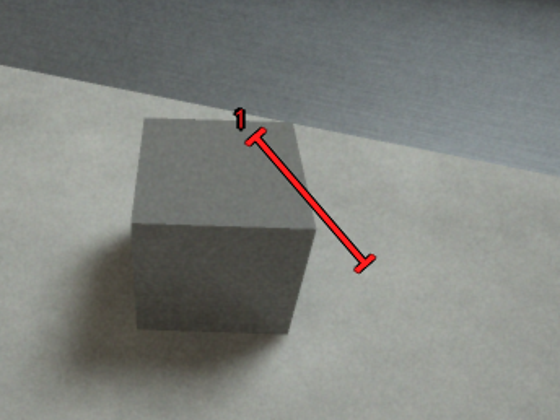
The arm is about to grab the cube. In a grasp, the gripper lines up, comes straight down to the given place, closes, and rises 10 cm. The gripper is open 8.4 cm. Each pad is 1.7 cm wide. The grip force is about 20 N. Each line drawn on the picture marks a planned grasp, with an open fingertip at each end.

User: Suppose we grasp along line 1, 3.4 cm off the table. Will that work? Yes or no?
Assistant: No
